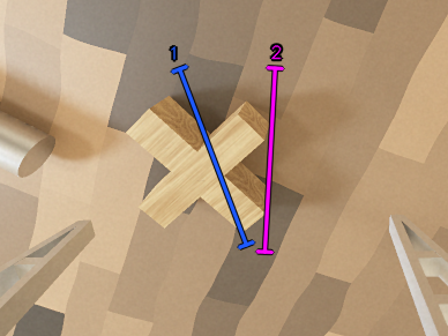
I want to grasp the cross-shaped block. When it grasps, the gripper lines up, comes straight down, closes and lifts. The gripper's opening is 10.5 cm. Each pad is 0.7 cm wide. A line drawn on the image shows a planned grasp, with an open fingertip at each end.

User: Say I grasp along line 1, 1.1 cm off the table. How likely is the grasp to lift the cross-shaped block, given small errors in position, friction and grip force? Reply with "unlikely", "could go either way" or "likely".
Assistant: likely
